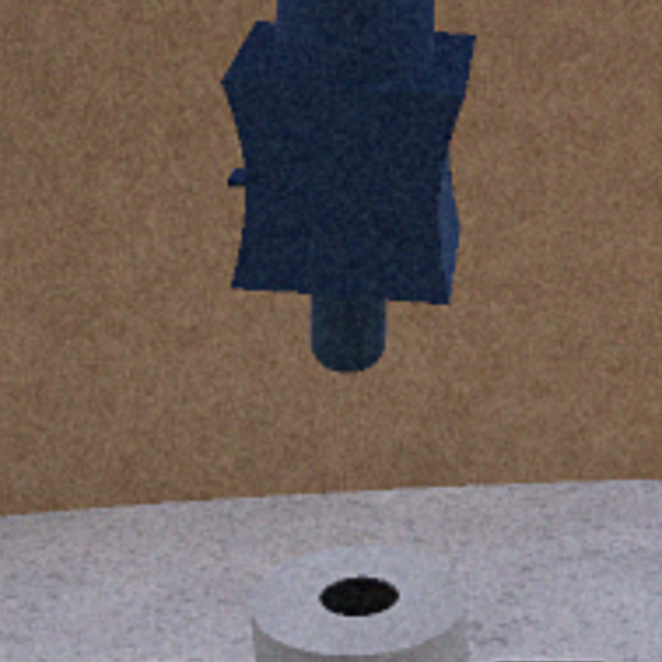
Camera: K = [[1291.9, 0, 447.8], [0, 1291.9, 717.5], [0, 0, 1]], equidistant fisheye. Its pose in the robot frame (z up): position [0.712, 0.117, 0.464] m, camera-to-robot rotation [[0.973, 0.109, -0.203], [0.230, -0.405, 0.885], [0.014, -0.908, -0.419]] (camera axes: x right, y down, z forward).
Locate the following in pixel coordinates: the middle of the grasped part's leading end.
(348, 354)
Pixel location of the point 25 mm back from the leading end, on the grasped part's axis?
(354, 34)
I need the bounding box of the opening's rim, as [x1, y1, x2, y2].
[321, 578, 396, 615]
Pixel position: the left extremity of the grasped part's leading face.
(316, 354)
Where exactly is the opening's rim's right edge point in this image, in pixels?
(396, 594)
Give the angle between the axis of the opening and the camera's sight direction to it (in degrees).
60°
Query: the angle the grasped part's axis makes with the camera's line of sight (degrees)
54°
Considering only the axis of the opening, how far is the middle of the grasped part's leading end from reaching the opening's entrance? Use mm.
20 mm
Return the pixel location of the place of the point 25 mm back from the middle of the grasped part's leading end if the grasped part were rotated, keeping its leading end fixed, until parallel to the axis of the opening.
(335, 11)
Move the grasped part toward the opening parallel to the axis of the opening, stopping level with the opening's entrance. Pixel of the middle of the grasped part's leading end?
(359, 596)
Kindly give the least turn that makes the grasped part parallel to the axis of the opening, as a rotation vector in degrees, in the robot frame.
[-15, -8, -1]
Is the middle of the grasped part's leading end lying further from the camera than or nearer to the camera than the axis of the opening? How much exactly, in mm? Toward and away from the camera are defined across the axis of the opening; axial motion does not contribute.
0 mm
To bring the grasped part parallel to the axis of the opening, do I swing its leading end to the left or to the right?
right
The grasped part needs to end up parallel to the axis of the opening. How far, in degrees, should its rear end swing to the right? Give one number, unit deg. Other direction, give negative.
-3
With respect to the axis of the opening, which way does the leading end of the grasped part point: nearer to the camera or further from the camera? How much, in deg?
further, 16°
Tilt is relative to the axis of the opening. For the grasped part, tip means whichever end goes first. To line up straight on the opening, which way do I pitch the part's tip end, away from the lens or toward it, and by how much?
Toward the lens, 16°
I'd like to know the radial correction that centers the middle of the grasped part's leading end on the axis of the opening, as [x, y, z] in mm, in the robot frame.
[0.0, 0.0, 0.0]
